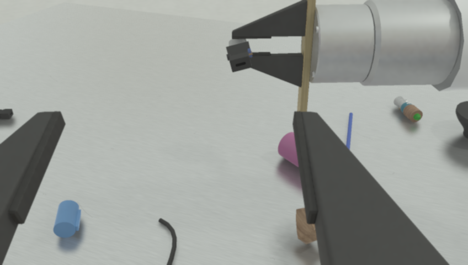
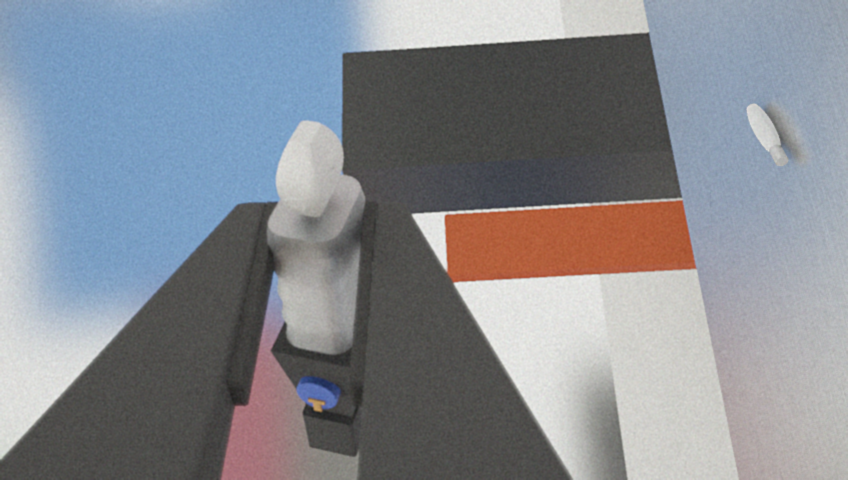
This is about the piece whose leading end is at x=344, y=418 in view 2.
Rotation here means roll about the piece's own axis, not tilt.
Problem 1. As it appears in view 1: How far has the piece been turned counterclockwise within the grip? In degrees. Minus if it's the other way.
13.8
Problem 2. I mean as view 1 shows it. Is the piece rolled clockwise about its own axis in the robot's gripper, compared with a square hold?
no
